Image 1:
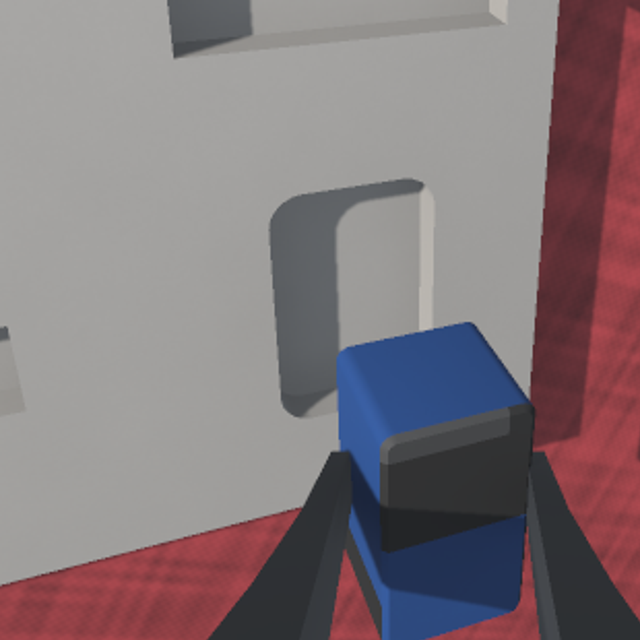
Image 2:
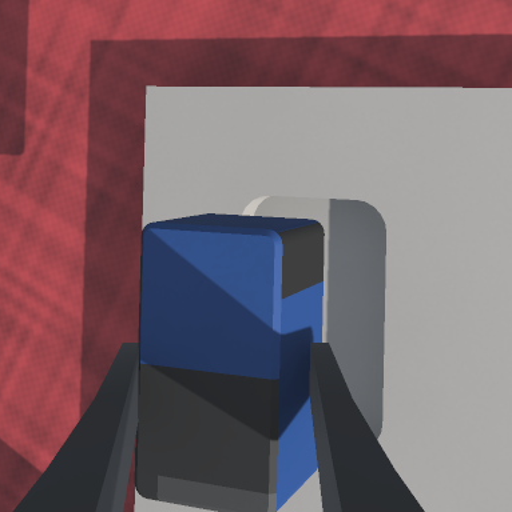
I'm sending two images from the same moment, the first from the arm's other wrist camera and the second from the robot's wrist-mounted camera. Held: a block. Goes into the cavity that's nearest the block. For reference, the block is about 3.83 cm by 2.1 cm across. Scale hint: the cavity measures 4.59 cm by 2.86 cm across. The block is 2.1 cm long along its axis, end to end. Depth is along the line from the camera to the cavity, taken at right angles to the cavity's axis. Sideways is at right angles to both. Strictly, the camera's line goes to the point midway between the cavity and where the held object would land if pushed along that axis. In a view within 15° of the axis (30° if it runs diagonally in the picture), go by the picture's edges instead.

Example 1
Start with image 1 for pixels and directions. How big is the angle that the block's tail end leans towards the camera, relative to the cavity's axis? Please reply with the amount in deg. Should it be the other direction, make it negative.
0

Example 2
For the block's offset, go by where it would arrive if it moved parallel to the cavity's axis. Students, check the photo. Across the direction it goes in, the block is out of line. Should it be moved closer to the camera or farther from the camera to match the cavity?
Closer

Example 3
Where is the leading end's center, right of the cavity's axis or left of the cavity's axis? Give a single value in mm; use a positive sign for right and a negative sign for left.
-3.0
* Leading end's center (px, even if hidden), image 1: x=406, y=436
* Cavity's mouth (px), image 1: x=356, y=303
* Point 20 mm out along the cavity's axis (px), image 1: x=393, y=370
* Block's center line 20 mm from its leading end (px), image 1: x=456, y=532
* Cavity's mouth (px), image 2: x=309, y=320
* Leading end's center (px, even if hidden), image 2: x=258, y=339
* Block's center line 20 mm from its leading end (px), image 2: x=206, y=366
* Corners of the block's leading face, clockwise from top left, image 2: x=204, y=217, x=321, y=224, x=315, y=468, x=198, y=449
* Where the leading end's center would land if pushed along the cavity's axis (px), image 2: x=320, y=307
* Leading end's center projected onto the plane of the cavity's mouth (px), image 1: x=344, y=318
